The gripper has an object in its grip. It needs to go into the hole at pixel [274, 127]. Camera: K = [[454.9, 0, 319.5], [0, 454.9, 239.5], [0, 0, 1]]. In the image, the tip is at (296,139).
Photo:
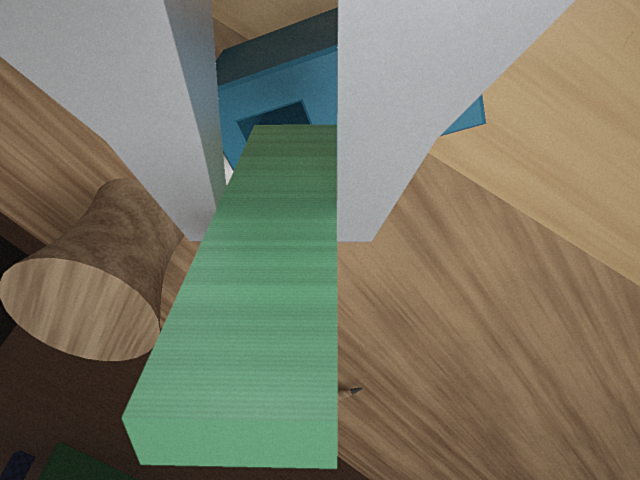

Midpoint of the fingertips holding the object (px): (281,234)
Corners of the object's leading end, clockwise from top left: (254,124), (337,124), (336,154), (257,154)
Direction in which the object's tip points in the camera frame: [0.03, -0.55, 0.84]
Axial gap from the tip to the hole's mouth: 36.5 mm
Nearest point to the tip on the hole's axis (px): (256,184)
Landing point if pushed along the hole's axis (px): (308,87)
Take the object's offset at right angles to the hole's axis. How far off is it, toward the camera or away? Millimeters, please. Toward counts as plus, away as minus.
+17.8 mm
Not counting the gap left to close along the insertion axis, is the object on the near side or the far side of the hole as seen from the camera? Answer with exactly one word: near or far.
near
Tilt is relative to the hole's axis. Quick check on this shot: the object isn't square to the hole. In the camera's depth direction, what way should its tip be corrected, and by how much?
Toward the camera, 8°
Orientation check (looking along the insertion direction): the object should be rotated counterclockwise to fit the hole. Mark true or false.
True
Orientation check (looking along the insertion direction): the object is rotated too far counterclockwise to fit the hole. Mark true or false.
False
